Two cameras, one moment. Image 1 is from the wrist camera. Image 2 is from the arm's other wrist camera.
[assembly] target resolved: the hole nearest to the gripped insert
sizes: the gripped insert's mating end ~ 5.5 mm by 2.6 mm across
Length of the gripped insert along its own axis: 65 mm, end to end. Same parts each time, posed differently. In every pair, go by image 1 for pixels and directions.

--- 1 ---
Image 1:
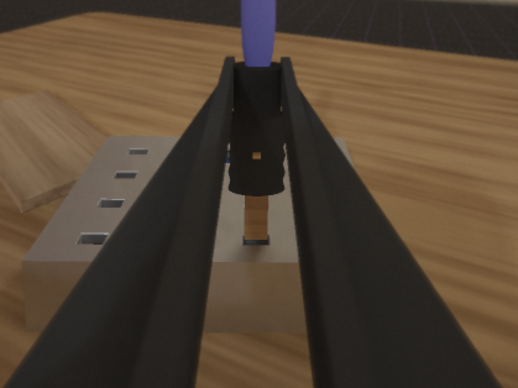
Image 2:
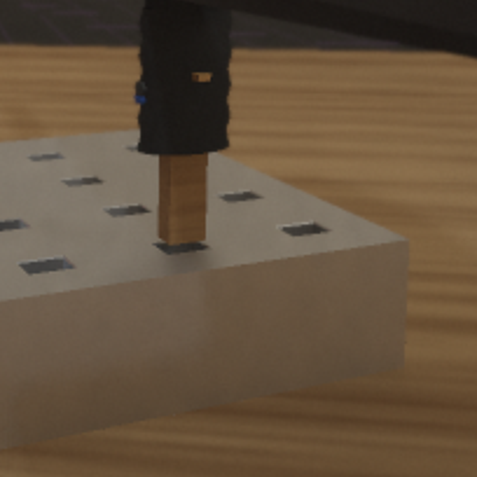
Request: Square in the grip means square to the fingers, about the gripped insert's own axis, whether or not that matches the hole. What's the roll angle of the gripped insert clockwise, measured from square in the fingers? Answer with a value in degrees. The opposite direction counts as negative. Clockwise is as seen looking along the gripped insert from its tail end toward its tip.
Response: 0
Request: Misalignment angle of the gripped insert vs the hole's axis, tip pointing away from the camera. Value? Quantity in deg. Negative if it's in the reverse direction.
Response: 0
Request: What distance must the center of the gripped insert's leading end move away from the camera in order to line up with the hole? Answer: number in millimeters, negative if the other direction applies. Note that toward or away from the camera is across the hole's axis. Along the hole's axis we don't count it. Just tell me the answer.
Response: 0
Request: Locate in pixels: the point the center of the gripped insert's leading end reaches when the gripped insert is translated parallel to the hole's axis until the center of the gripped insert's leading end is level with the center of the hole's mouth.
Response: [255, 239]

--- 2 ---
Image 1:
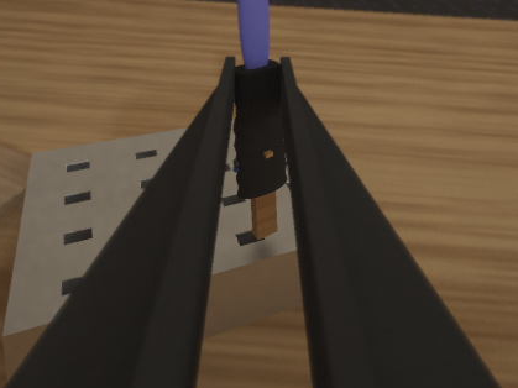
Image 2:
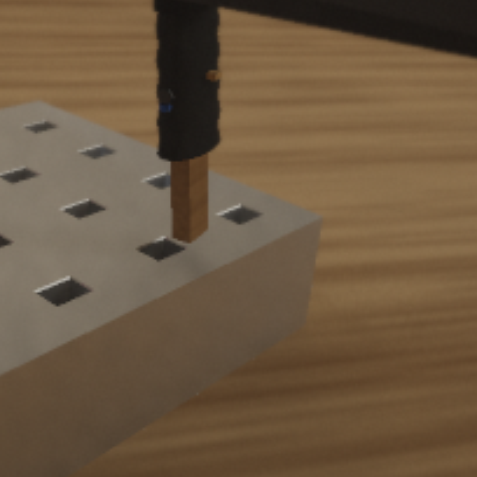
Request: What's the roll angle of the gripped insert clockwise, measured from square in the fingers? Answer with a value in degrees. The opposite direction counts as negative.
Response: -30
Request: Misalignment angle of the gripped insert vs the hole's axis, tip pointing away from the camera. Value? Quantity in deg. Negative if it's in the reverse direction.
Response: -4
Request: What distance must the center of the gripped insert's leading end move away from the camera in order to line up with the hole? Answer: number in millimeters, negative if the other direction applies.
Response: 1
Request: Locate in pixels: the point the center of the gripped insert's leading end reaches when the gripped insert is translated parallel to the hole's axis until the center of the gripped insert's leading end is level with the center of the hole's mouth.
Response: [264, 240]

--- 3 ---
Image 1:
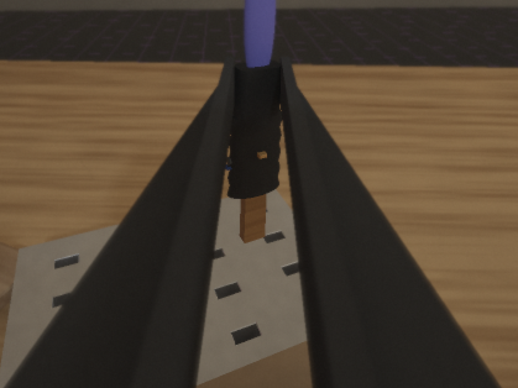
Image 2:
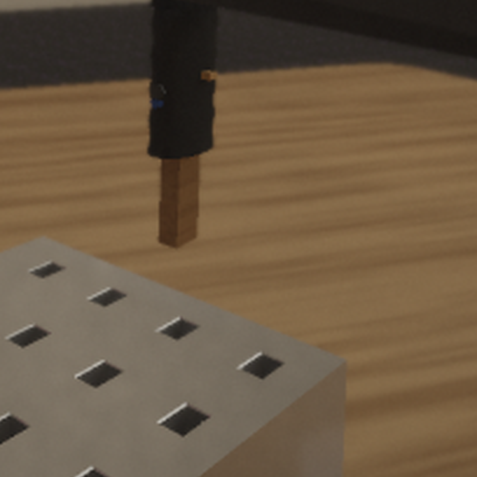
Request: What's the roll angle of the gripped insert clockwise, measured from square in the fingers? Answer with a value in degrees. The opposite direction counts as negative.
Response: -27
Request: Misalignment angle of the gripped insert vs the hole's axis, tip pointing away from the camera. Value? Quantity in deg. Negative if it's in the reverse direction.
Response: -1
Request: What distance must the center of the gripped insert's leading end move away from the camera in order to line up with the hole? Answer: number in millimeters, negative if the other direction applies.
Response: -4
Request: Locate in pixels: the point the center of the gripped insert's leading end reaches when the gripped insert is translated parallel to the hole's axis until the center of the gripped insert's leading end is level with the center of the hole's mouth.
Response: [251, 318]
